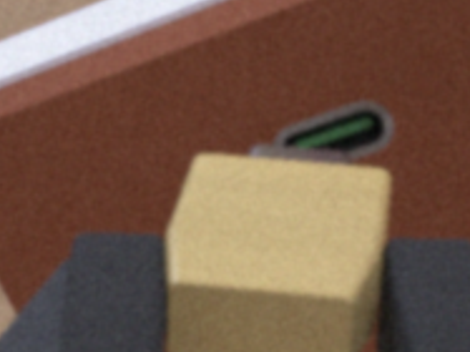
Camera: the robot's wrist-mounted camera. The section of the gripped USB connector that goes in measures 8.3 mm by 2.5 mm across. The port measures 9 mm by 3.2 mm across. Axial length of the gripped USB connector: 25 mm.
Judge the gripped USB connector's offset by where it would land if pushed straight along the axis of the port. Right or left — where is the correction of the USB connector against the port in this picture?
Right

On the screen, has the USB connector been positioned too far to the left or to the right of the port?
It has been positioned too far to the left.

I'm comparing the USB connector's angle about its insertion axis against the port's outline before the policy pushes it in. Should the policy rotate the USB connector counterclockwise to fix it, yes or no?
Yes.

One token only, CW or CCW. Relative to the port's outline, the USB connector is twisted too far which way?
CW

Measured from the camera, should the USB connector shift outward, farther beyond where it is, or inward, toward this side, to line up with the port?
Outward
